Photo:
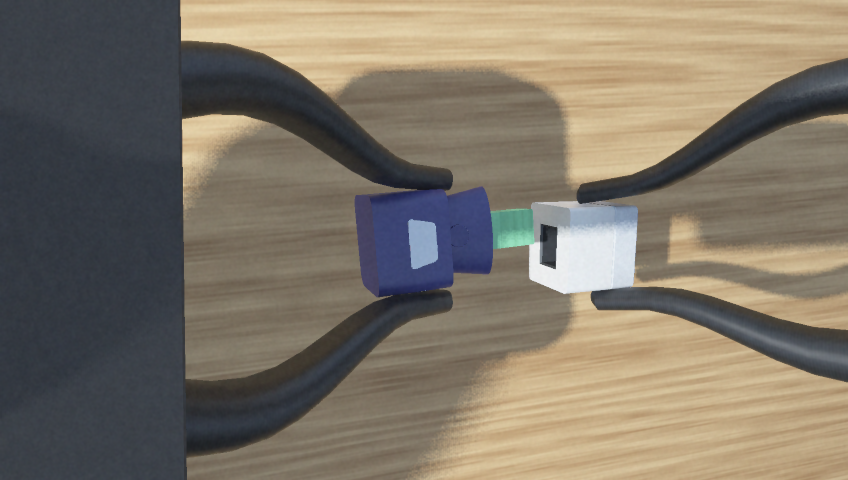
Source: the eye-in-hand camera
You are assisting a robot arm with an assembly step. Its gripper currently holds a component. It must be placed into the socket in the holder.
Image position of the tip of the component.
(528, 225)
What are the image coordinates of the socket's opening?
(548, 246)
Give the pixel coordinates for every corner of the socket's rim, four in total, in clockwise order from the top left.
(541, 225), (556, 229), (554, 267), (540, 262)
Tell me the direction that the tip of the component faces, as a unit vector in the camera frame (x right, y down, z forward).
[0.95, -0.11, 0.29]
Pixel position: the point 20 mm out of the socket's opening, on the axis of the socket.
(491, 249)
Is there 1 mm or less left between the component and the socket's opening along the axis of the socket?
no
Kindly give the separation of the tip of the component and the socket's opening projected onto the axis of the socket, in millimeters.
7.9 mm
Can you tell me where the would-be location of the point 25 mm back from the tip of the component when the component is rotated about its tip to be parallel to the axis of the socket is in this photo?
(453, 229)
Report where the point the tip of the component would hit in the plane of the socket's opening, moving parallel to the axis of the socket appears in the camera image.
(550, 224)
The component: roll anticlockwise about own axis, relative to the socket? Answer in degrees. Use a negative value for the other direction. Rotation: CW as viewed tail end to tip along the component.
4
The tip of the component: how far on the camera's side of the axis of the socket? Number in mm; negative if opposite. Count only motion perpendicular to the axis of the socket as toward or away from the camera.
1.9
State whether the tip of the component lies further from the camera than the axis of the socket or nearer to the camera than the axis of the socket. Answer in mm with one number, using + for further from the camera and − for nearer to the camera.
-1.9
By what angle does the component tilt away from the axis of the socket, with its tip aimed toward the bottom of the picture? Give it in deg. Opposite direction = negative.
-3
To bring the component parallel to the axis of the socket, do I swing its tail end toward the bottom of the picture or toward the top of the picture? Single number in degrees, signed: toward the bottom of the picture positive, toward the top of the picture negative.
-3
